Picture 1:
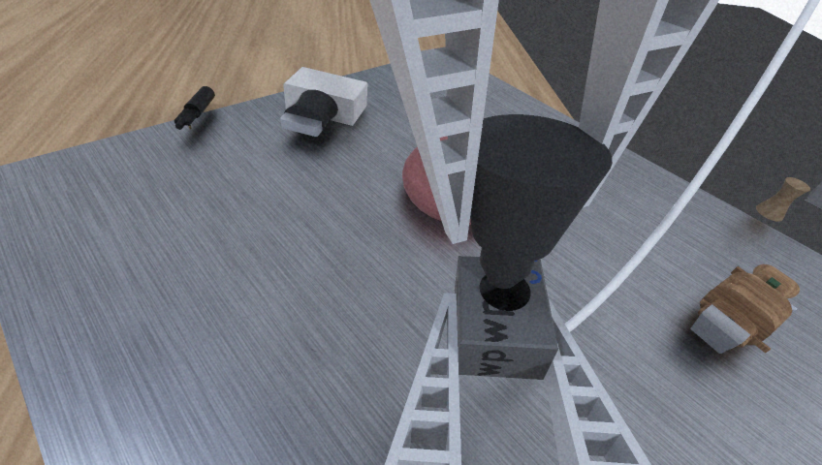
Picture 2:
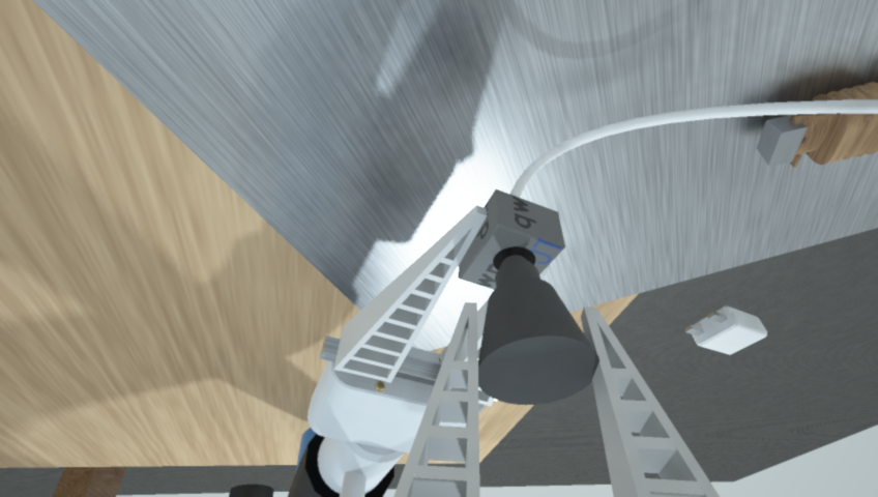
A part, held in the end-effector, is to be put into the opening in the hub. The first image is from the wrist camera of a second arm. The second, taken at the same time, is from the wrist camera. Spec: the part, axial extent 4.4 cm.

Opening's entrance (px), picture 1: (504, 289)
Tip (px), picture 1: (501, 278)
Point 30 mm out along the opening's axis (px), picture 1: (523, 217)
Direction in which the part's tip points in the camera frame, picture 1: [-0.03, 0.77, 0.64]
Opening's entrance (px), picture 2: (514, 261)
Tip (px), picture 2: (514, 264)
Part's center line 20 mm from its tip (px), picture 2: (523, 307)
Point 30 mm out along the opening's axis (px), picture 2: (520, 332)
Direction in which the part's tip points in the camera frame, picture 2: [-0.02, -0.67, 0.74]
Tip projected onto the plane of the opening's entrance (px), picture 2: (513, 257)
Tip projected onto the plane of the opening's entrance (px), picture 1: (500, 284)

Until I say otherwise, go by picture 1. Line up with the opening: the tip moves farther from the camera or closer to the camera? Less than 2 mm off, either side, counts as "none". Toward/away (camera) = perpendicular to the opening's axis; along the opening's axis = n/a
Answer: none

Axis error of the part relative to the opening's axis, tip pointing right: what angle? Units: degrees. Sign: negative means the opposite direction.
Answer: -0.2

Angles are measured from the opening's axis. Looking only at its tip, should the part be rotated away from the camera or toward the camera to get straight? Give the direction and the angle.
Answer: Away from the camera, 6.1°

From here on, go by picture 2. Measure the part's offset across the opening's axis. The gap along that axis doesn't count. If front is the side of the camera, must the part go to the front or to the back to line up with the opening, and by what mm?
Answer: To the back, 2.2 mm.

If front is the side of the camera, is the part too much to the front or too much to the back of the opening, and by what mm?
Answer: Too much to the front, 2.2 mm.

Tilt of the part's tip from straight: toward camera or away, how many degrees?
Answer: Away, 3.9°

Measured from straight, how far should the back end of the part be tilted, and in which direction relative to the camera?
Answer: 3.9°, away from the camera
